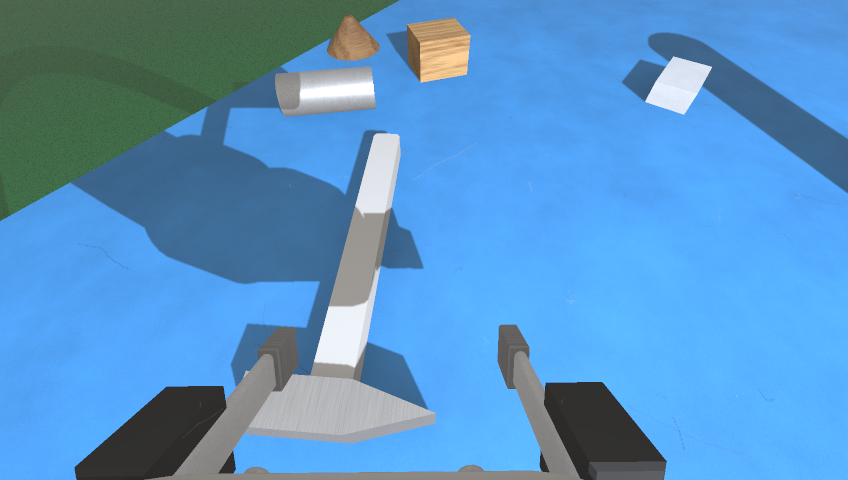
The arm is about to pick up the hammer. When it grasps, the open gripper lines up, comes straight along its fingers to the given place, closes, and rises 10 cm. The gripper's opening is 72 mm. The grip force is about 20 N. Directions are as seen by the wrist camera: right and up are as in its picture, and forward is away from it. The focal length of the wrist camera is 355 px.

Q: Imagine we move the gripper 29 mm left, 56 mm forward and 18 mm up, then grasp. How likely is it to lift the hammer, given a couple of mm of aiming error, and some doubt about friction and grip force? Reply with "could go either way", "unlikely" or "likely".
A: could go either way
